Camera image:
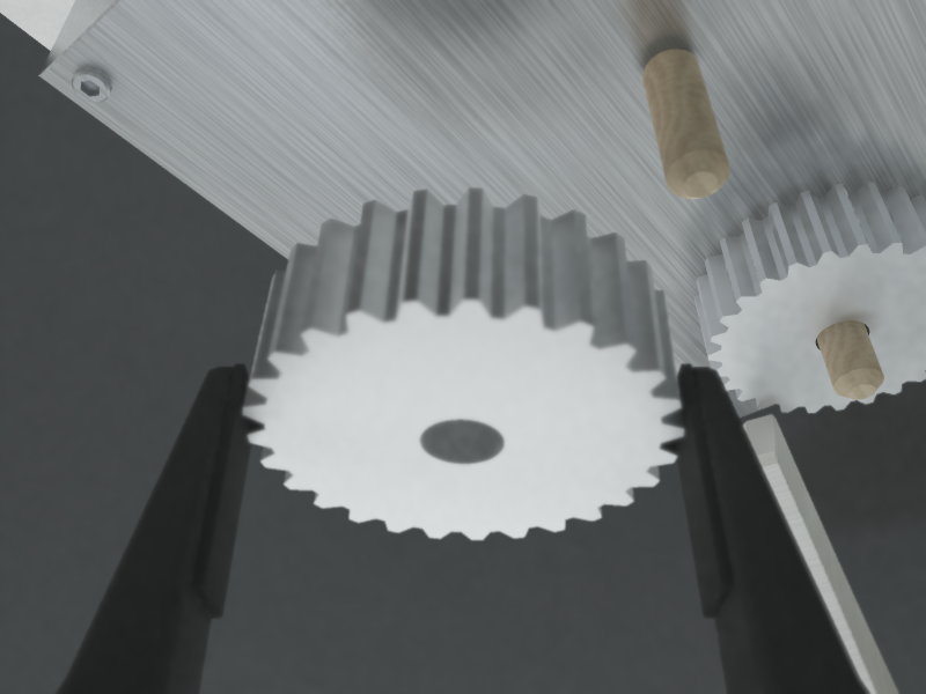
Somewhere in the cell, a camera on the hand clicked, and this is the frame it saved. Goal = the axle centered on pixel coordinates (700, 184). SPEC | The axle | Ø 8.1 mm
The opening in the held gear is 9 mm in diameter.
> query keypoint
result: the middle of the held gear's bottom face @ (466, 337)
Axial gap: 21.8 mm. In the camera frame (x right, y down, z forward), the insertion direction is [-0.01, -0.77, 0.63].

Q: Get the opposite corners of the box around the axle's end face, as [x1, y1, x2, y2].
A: [683, 171, 717, 197]
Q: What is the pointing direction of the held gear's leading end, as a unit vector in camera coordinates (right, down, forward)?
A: [0.04, -0.79, 0.62]
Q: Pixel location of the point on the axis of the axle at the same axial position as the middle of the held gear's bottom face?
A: (734, 313)
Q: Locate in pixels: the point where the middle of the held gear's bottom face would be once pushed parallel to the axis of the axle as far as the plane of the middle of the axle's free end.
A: (464, 209)
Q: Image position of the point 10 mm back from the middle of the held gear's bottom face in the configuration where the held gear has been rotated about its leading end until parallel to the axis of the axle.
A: (467, 408)
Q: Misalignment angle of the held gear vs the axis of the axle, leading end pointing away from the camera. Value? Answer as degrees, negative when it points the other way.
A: -1
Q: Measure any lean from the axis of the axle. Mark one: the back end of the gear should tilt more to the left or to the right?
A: right
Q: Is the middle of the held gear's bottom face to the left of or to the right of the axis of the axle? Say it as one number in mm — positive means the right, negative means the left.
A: -30.2
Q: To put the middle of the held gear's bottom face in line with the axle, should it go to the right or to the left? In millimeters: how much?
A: 30.2 mm right
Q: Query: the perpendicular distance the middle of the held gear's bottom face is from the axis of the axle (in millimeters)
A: 30.3
